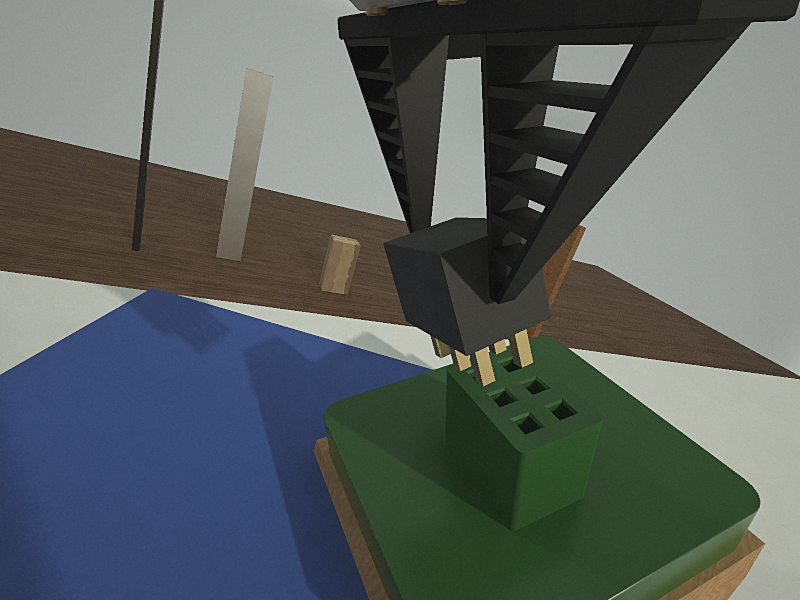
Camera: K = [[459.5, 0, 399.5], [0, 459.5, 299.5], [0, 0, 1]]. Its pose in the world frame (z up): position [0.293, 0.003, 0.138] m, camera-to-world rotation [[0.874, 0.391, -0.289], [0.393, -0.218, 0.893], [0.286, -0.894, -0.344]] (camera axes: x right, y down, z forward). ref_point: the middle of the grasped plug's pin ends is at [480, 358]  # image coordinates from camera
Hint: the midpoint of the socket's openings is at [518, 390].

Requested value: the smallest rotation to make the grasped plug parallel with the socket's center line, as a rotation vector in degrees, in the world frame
[4, 17, 6]
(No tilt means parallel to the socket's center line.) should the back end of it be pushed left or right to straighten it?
right
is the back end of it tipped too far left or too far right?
left
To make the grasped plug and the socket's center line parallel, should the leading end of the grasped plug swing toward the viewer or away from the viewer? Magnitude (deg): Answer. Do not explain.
9° away
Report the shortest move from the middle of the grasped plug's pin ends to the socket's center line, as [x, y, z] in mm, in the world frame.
[9.8, 7.7, 4.6]
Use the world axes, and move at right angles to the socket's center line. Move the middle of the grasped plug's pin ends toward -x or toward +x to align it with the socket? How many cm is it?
0.98 cm +x
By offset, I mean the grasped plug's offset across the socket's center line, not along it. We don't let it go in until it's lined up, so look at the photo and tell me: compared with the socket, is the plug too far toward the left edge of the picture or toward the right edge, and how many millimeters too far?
Toward the left edge, 11.8 mm
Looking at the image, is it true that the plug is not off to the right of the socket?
Yes
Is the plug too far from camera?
No
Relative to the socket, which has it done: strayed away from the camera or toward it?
toward
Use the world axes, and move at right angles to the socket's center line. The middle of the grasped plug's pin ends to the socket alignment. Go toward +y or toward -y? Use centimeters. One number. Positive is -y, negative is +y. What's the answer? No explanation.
-0.77
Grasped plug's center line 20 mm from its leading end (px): [464, 293]
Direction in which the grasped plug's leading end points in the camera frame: [0.27, 0.92, 0.29]
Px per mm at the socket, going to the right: 3.4
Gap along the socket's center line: 1.53 cm
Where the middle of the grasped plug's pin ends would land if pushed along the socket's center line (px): [478, 399]
